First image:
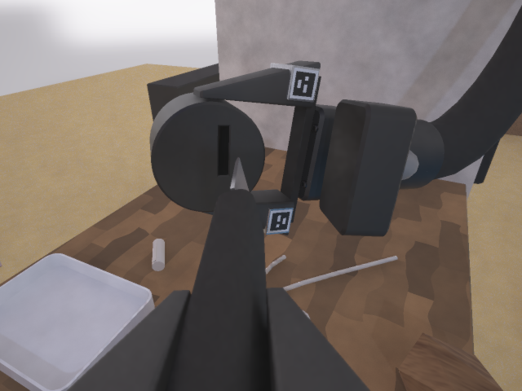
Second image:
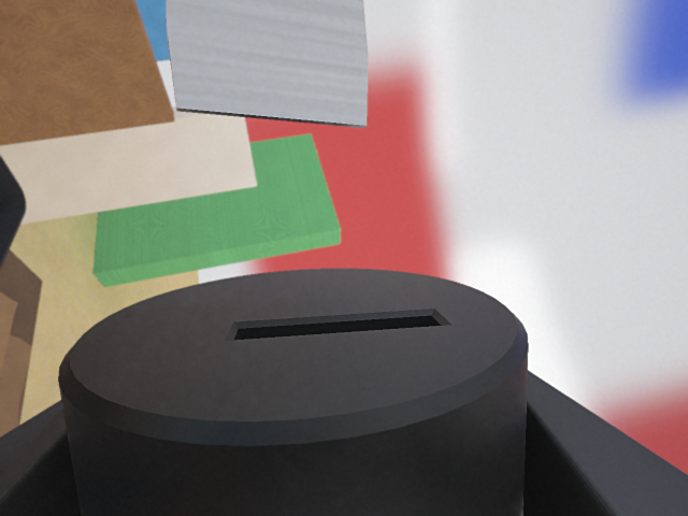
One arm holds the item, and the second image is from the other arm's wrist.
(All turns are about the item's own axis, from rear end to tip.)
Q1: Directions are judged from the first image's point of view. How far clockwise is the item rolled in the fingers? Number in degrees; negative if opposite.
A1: -13
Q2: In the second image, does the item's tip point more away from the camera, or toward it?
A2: toward
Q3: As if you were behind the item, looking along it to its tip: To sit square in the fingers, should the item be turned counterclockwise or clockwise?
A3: clockwise
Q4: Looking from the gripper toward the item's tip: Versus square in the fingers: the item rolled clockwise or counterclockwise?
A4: counterclockwise
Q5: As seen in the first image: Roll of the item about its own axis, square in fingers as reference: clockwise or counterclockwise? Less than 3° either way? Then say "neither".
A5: counterclockwise
